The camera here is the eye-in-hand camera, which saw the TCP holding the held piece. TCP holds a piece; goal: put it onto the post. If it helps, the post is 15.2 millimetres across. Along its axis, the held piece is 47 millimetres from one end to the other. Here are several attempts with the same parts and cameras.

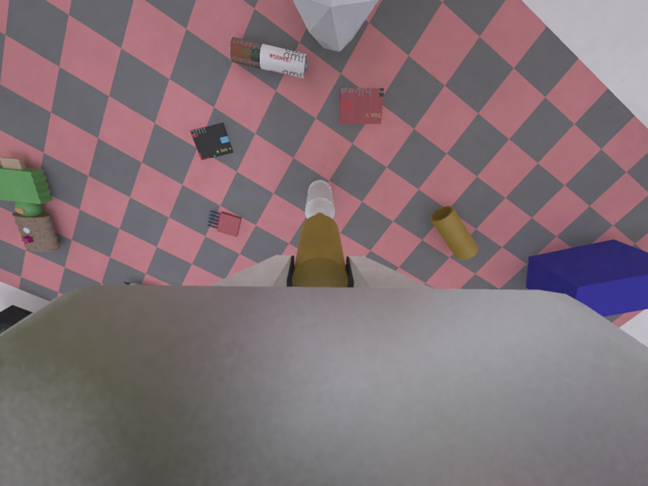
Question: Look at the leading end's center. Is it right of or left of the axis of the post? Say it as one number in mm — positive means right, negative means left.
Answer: 0.0

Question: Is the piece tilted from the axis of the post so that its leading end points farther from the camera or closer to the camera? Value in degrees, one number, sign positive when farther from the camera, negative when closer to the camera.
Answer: 0

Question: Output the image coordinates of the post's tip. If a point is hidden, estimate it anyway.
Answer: (319, 223)

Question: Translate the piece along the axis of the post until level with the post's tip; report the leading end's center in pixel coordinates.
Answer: (319, 223)

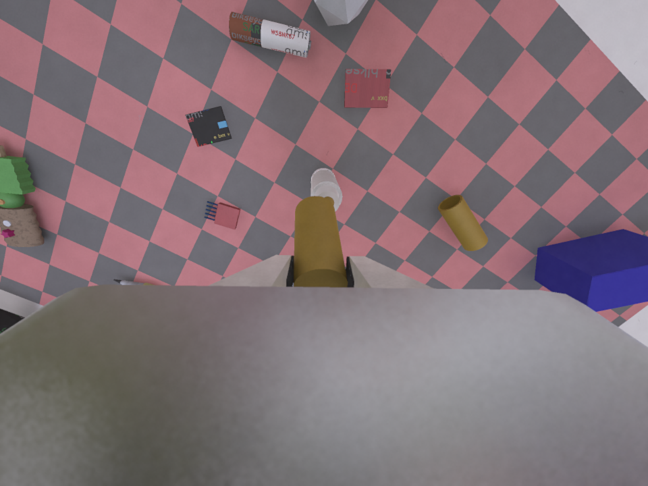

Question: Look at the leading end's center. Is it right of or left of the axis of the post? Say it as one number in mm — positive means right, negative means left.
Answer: -7.3

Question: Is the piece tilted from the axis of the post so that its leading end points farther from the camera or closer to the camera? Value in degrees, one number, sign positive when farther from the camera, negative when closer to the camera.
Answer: -19

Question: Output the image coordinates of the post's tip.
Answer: (328, 207)

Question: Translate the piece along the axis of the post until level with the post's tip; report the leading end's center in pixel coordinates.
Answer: (314, 208)
